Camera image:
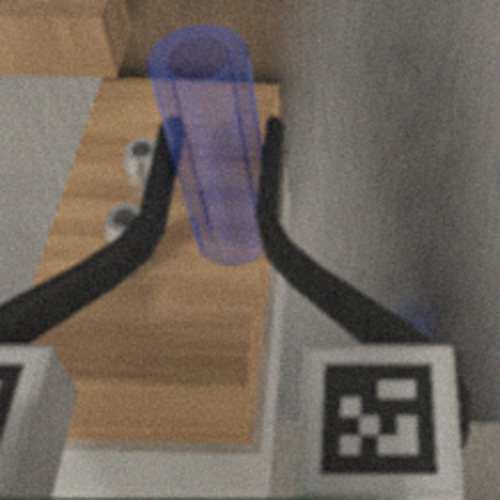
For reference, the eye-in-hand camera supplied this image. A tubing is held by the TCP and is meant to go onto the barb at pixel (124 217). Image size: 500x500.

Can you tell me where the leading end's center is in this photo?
[235, 233]
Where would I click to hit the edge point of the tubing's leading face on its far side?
[228, 202]
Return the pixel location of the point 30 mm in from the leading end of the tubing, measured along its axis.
[209, 108]
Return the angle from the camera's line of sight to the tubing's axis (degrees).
35°
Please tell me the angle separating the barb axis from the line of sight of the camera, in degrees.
39°
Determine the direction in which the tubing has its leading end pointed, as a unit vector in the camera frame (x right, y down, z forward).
[0.00, 0.68, 0.74]
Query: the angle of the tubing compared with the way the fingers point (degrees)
89°
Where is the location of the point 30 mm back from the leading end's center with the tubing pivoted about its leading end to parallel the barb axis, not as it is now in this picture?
[224, 101]
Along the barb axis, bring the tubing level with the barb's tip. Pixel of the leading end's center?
[236, 242]
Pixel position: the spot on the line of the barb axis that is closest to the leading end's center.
[121, 207]
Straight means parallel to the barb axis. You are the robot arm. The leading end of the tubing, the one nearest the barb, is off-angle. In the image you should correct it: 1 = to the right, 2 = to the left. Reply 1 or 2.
2
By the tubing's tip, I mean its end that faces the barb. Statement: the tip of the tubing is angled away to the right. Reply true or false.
true
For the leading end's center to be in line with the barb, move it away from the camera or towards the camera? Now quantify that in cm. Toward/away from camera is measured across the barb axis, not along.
Away, 1.0 cm
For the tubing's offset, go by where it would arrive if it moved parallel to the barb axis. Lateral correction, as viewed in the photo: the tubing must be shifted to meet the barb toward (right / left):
Left
